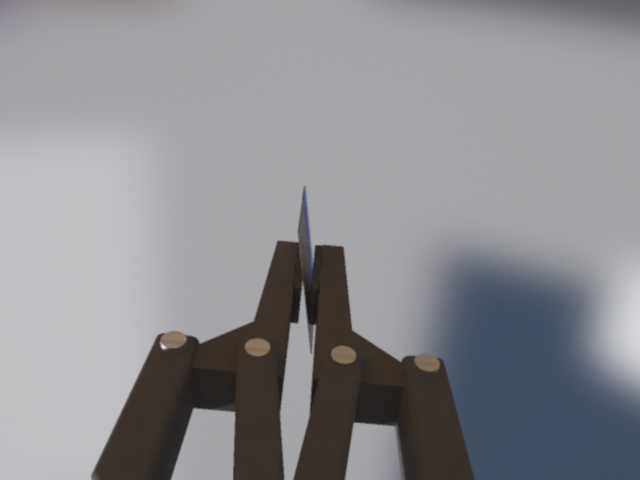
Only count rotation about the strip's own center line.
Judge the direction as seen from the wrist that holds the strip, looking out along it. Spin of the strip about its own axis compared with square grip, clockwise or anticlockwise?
Anticlockwise
